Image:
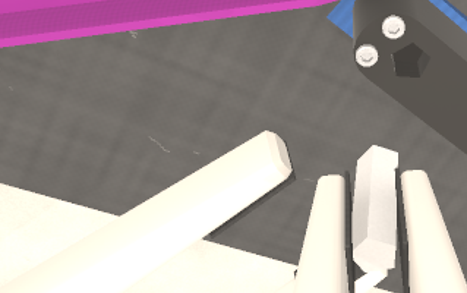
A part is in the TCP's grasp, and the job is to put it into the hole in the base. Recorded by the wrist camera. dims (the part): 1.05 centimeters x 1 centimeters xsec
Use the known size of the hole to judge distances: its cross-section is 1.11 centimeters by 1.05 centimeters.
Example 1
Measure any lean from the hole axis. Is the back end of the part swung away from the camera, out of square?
Yes
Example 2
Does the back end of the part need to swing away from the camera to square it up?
No
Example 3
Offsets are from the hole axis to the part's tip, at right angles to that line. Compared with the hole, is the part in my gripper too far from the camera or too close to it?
It's too far from the camera.
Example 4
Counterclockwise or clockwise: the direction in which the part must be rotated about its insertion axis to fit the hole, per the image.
clockwise
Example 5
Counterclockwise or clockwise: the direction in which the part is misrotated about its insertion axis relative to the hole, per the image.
counterclockwise
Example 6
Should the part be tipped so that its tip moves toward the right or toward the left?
Its tip should move toward the left.
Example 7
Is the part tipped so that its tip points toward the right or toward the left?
Its tip points toward the right.
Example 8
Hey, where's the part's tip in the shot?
(379, 161)
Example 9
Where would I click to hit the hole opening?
(410, 61)
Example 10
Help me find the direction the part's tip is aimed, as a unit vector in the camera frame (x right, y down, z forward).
[0.03, -0.59, 0.80]
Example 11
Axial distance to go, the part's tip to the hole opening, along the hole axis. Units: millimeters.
29.8 mm
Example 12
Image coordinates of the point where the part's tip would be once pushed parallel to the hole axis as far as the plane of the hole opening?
(375, 103)
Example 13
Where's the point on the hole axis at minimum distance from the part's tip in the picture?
(419, 116)
